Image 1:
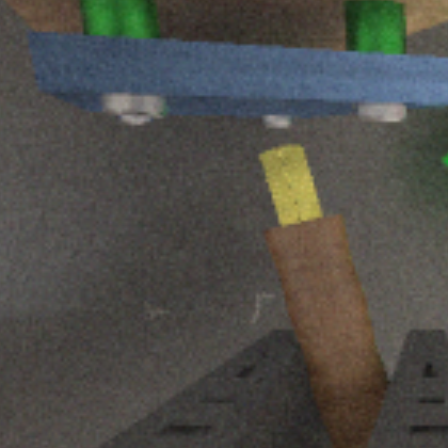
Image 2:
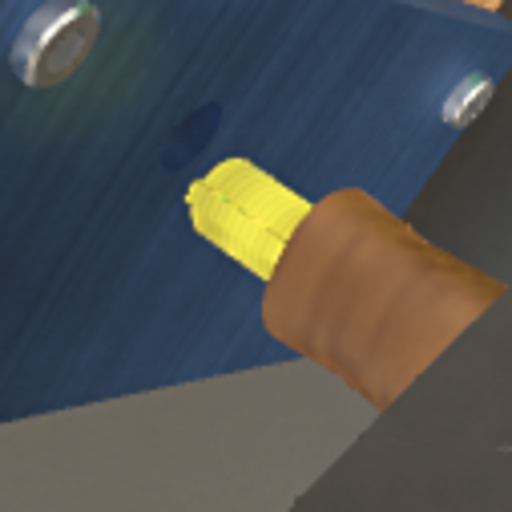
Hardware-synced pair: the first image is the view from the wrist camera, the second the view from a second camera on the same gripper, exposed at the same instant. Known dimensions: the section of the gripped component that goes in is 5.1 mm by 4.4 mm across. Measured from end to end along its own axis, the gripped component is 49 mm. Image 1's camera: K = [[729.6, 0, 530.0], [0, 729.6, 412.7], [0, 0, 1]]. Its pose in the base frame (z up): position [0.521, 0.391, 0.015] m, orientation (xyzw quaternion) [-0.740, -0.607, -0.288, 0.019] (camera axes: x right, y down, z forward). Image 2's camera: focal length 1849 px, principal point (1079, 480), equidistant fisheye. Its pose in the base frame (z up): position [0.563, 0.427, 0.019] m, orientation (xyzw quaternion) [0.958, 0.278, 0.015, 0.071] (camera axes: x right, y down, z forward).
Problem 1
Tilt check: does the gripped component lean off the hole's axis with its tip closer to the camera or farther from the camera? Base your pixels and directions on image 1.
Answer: farther
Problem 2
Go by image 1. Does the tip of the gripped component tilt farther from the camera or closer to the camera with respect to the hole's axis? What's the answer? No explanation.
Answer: farther
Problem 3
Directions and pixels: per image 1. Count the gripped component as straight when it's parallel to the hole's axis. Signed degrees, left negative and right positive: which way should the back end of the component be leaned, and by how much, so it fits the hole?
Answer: -11.1°
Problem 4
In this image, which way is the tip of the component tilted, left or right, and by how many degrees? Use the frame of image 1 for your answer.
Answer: Left, 11.1 degrees
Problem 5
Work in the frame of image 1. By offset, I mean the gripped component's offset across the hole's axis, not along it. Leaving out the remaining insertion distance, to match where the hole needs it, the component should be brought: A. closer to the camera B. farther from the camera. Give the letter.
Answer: B
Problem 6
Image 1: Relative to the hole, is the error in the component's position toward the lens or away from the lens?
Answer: Toward the lens
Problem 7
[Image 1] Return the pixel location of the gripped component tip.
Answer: (281, 151)
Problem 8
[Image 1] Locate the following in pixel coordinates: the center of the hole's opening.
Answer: (281, 109)
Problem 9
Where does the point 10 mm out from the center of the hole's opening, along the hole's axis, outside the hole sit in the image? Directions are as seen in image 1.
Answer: (291, 207)
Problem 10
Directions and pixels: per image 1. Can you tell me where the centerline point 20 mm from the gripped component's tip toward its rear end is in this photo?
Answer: (336, 336)
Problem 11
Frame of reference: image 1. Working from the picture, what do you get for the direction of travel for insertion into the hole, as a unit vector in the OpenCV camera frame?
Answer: [0.01, -0.94, -0.35]
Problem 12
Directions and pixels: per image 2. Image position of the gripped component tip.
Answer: (221, 195)
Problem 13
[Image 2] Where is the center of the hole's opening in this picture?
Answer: (191, 137)
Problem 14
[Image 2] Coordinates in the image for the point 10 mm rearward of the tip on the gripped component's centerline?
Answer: (352, 287)
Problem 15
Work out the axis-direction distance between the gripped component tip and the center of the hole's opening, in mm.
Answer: 4.2
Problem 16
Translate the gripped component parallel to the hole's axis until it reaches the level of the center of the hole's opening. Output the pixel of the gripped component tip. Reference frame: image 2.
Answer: (168, 147)
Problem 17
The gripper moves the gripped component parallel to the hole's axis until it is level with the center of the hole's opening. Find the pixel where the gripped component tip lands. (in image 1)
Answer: (277, 108)
